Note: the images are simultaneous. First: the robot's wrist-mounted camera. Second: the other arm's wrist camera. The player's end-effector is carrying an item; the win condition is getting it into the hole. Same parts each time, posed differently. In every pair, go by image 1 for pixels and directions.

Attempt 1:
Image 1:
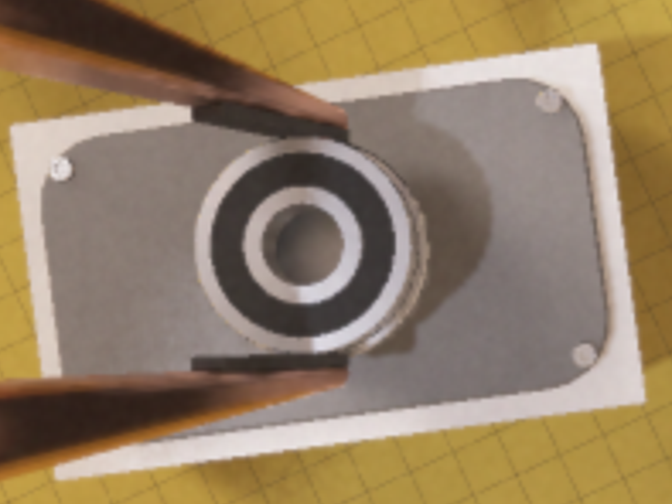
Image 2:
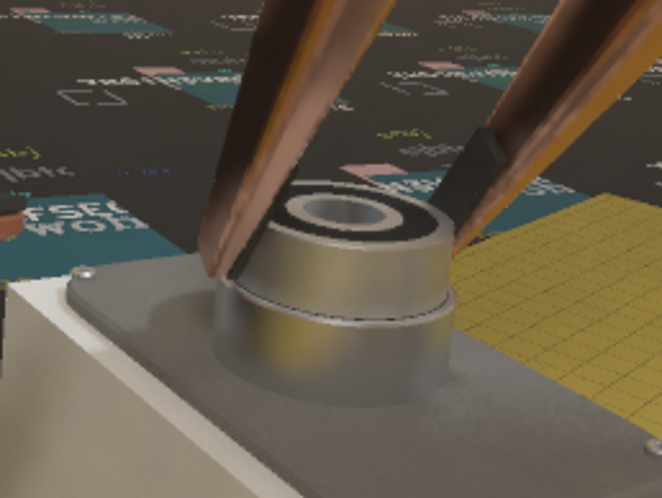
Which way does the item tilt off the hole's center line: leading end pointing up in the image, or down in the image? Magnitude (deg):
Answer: 0°
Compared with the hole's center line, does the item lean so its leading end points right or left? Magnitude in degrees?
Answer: 0°

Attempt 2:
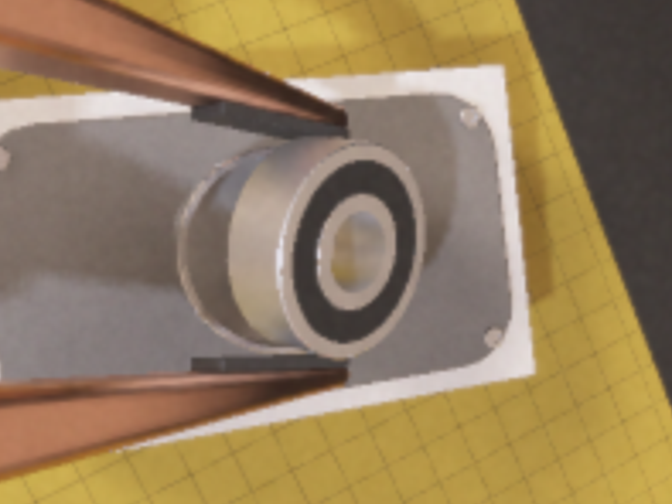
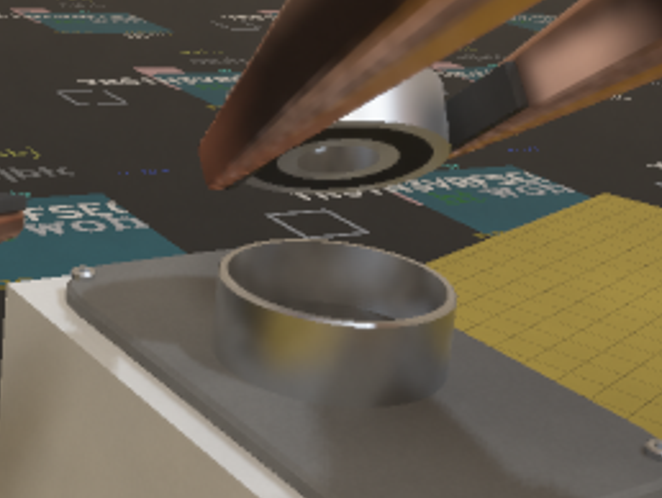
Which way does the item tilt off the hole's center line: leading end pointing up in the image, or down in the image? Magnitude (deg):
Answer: up, 8°
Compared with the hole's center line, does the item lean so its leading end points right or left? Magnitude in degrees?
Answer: left, 34°

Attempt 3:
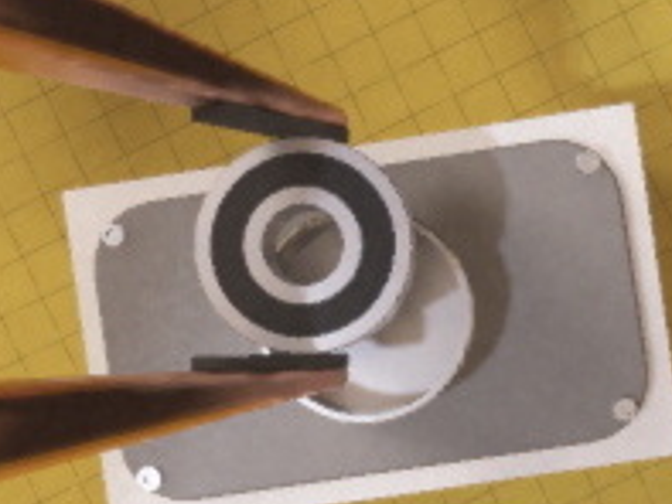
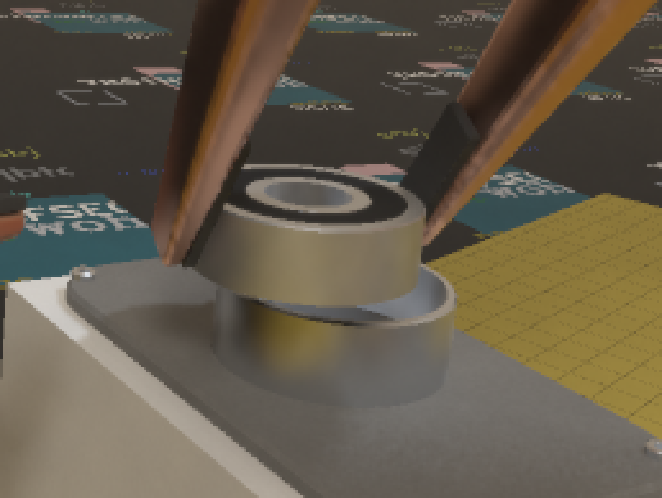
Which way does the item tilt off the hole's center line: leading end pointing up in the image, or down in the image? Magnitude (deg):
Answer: down, 1°
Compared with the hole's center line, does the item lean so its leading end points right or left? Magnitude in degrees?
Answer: left, 1°

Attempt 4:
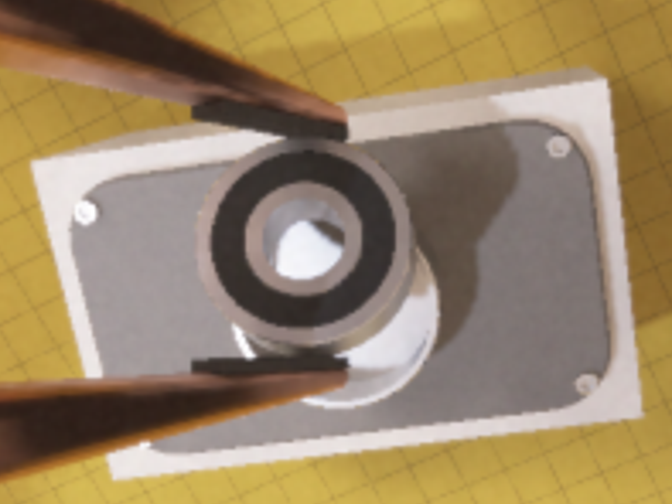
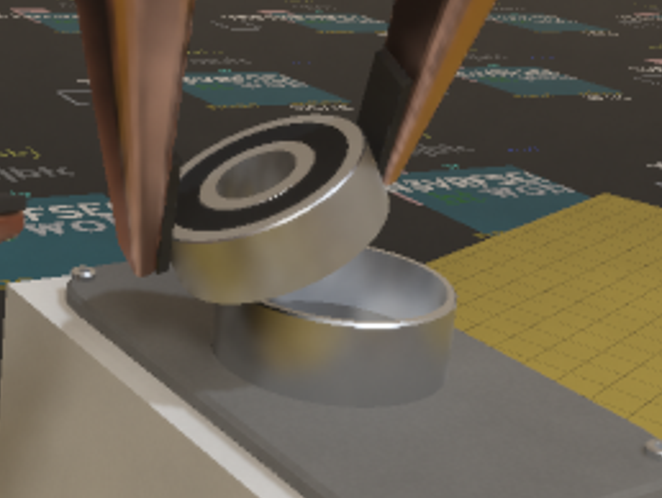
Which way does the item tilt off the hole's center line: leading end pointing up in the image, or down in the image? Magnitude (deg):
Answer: down, 29°
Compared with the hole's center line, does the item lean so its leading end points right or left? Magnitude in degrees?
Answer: left, 1°

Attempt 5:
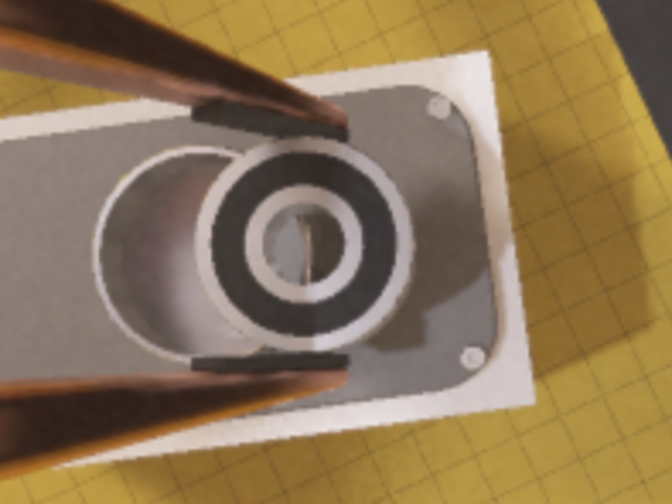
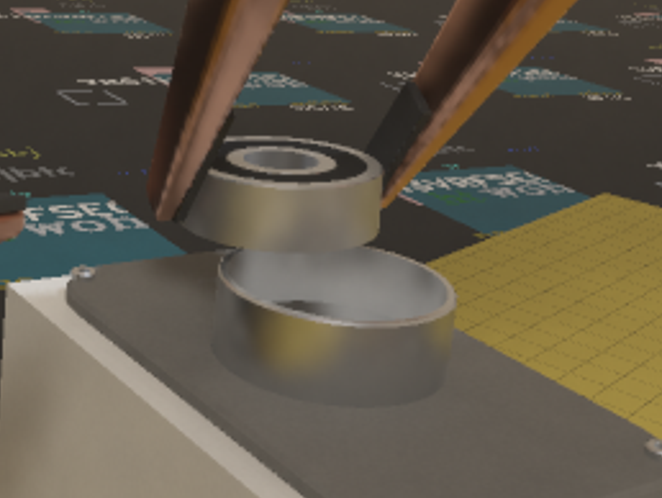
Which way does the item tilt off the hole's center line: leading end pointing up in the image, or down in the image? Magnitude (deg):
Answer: down, 2°
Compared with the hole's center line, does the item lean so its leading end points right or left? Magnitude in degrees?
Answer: left, 2°

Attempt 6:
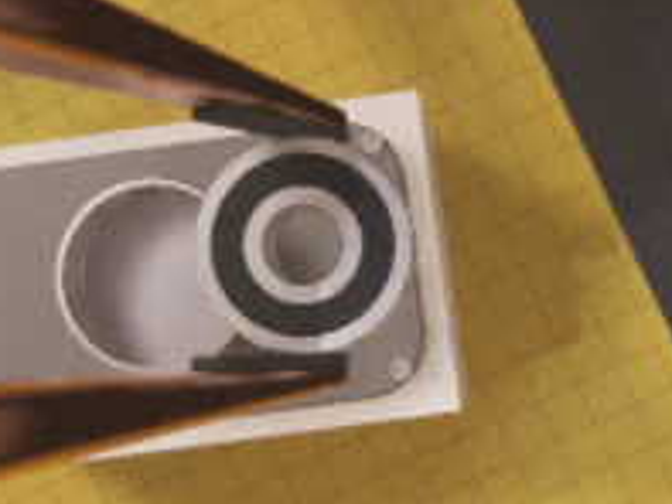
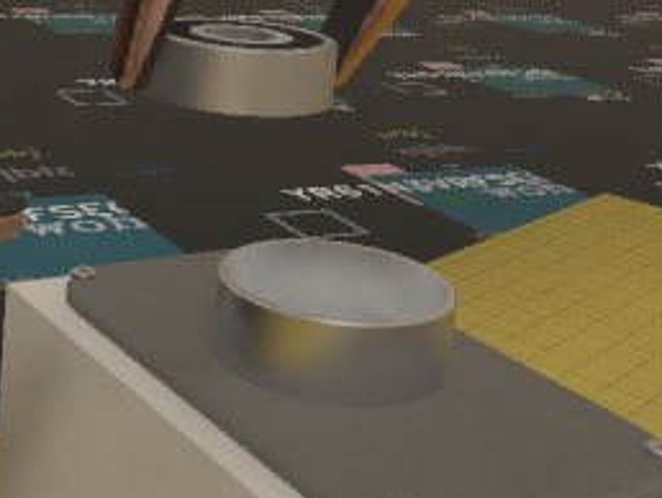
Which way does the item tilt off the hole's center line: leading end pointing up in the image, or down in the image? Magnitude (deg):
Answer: 0°
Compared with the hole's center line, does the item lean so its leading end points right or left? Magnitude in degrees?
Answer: 0°
